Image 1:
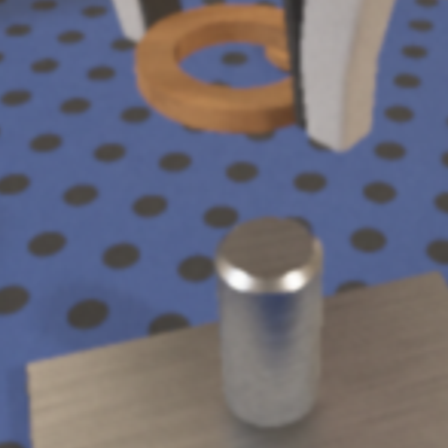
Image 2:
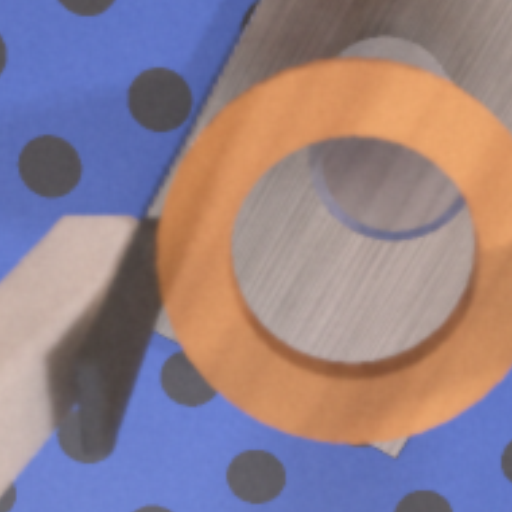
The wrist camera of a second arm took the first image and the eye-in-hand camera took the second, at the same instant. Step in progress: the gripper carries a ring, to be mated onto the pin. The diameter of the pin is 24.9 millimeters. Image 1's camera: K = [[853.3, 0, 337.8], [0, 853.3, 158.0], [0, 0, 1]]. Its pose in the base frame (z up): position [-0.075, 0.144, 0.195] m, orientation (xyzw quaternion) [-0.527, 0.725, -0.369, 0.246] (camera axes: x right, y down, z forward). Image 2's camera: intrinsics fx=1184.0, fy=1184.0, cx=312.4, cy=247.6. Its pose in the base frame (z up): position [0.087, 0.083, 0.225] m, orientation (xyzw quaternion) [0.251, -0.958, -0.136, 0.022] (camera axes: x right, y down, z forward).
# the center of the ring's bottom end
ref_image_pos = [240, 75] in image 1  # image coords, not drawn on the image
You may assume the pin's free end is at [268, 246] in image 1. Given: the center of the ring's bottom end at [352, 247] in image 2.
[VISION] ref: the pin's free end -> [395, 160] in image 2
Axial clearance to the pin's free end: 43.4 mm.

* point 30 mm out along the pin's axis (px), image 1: [266, 140]
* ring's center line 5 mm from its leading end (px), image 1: [240, 53]
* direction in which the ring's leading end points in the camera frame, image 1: [-0.07, 0.79, 0.61]
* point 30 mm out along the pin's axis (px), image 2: [406, 211]
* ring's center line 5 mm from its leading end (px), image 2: [354, 259]
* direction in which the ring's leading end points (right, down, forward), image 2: [0.00, -0.25, 0.97]
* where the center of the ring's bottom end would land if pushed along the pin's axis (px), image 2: [350, 165]
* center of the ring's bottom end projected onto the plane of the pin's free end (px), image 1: [247, 235]
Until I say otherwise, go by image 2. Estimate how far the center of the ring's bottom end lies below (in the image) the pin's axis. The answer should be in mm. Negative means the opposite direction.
0.7
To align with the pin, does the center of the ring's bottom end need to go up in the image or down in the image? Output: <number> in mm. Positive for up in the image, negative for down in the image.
0.7
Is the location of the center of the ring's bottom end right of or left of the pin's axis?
left
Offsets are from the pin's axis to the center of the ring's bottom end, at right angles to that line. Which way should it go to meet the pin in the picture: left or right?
Right
